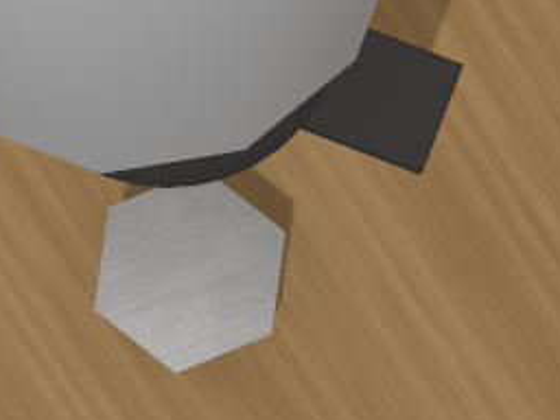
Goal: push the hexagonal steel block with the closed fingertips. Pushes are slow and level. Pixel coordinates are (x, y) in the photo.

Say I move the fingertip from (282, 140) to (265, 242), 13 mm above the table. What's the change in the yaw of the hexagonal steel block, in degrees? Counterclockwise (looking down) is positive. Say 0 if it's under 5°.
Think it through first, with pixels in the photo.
In the photo, it goes mostly down.
The center of mass is at (192, 270).
The push's line passes right of the center of mass.
Pushing down, right of the center of mass, turns it clockwise.
Answer: -19
